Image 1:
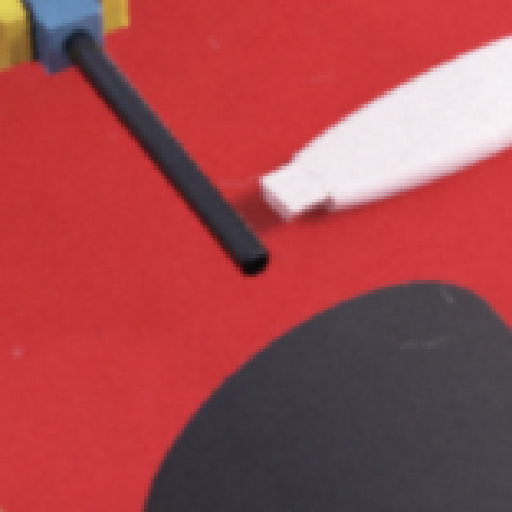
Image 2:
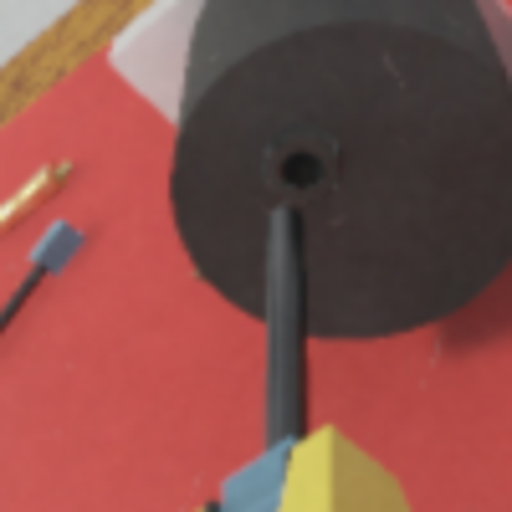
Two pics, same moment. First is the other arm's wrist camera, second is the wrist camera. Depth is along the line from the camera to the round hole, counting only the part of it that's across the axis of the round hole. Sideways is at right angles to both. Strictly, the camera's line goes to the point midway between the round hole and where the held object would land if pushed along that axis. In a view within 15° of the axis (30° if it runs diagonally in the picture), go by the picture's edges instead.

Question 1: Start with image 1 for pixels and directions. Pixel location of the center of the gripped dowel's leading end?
(257,265)

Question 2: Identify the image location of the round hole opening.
(330,374)

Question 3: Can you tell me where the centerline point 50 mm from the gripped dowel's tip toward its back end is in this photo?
(76,42)

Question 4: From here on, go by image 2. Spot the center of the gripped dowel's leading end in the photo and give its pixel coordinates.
(286,219)

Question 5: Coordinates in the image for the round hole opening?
(302,171)

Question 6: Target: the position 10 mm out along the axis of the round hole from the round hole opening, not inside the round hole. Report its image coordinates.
(304,206)

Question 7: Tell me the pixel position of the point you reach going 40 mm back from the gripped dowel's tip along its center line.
(287,416)

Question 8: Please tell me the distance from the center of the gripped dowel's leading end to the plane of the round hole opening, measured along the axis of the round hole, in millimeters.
18.3 mm

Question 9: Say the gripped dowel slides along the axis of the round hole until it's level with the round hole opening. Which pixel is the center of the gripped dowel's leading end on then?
(284,154)

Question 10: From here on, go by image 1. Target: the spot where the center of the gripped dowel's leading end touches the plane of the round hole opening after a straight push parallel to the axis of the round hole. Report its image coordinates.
(332,354)

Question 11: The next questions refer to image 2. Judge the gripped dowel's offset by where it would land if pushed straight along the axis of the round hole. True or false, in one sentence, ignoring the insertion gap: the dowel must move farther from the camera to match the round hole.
True, it must move farther from the camera.

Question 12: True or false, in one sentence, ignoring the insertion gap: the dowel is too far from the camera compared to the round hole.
False, it is not too far from the camera.
